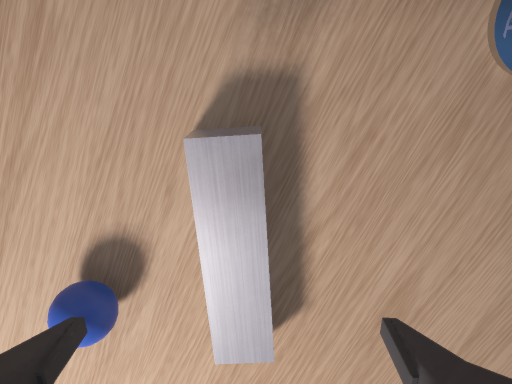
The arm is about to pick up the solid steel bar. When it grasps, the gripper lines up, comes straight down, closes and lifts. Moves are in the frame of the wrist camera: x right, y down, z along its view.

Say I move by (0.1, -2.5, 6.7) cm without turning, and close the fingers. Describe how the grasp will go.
It's held firmly, and lifts cleanly.

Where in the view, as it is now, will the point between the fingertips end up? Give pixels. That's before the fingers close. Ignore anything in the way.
(243, 231)

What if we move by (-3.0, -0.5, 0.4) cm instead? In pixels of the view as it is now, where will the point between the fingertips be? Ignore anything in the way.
(151, 305)
